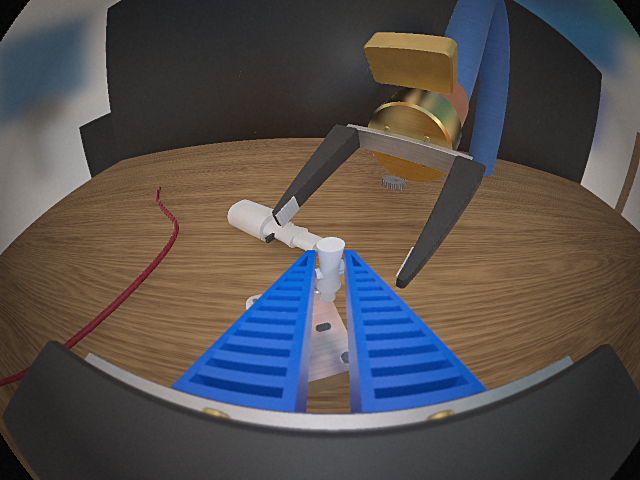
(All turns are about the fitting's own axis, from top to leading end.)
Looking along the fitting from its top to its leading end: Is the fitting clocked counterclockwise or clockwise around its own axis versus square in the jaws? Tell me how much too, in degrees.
counterclockwise, 19.4°
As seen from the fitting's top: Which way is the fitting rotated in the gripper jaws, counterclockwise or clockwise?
counterclockwise
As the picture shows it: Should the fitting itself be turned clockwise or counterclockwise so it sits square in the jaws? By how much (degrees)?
clockwise, 19.4°
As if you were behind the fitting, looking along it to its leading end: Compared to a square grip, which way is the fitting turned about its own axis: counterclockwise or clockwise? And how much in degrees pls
counterclockwise, 19.4°
